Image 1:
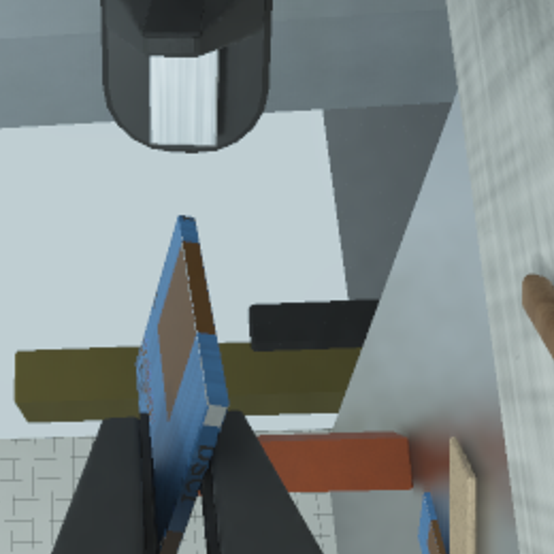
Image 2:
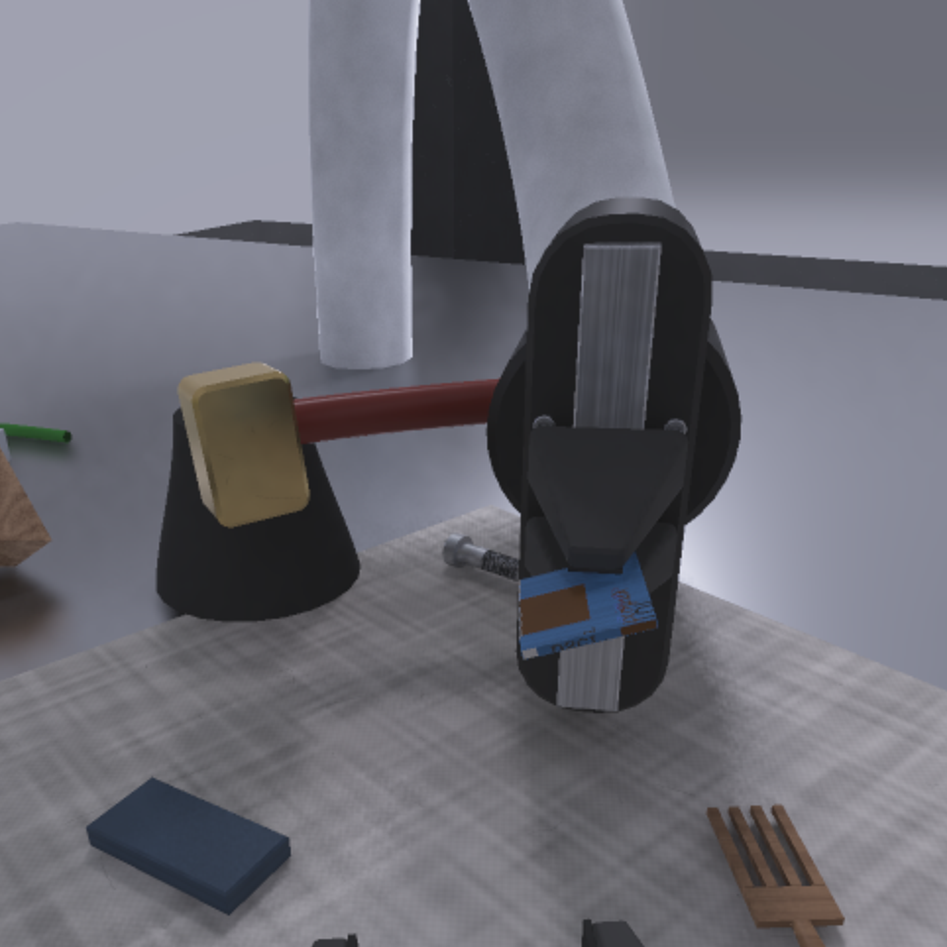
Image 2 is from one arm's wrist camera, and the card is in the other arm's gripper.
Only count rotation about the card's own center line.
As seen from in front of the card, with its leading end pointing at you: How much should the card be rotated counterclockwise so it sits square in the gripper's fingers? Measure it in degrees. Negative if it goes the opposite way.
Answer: -17
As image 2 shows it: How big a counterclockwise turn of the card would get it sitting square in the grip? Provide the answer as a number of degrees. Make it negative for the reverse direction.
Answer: -17
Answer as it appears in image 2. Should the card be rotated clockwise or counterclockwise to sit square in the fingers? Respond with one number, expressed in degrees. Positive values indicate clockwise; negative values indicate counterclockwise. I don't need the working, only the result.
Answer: +17
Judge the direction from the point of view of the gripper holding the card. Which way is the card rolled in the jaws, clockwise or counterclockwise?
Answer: Clockwise
